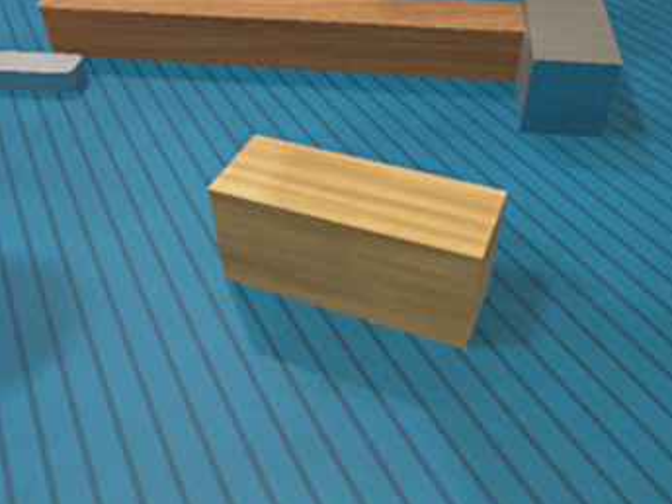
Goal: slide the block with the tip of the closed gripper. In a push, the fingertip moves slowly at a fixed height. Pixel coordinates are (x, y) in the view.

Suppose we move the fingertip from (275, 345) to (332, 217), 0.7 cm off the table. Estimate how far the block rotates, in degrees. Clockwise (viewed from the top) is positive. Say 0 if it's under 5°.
46
